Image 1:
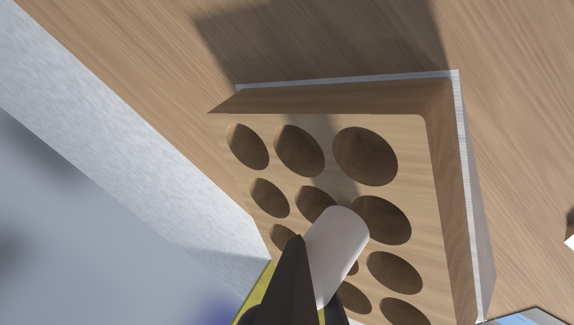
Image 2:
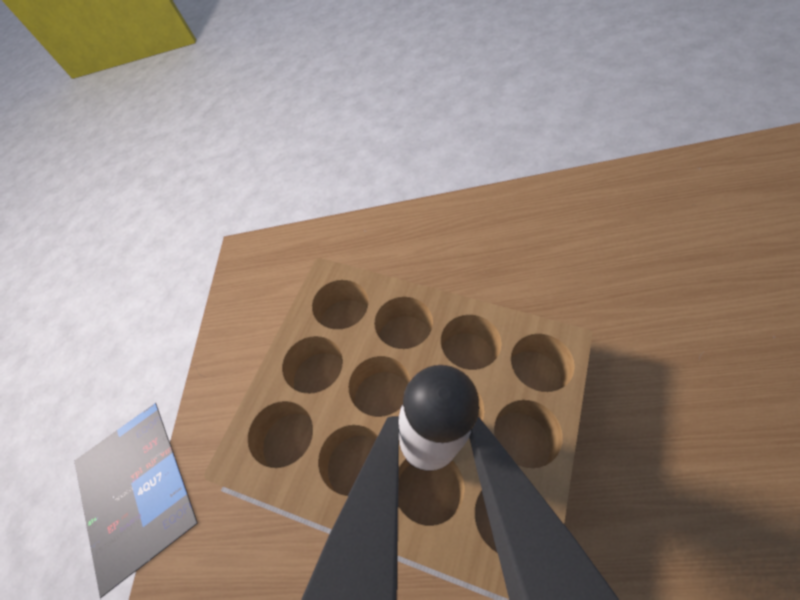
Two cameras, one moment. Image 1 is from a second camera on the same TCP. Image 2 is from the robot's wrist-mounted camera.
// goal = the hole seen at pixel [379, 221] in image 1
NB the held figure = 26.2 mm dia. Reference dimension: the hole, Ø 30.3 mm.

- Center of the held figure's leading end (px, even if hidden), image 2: (429, 438)
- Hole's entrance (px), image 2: (428, 486)
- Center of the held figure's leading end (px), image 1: (345, 226)
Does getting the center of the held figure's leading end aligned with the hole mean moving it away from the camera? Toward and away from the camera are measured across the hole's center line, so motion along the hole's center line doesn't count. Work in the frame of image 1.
No
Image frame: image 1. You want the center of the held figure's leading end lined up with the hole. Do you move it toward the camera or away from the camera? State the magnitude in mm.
Toward, 15.3 mm
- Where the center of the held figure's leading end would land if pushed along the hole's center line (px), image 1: (348, 222)
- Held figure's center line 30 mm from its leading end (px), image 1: (314, 267)
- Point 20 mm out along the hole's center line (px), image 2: (429, 480)
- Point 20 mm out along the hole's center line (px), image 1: (360, 251)
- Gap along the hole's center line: 2.8 mm
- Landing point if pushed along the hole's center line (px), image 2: (429, 440)
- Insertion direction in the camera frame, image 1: [0.57, -0.56, 0.60]
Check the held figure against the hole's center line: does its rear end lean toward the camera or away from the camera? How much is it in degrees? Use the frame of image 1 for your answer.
Toward, 4°
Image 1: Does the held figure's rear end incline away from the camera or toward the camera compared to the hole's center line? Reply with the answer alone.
Toward
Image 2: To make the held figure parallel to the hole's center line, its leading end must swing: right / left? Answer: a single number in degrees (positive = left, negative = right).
-2
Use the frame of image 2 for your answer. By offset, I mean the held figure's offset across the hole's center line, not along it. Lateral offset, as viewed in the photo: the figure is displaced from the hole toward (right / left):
Right
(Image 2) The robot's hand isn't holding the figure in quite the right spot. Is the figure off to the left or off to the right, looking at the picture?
It's off to the right.
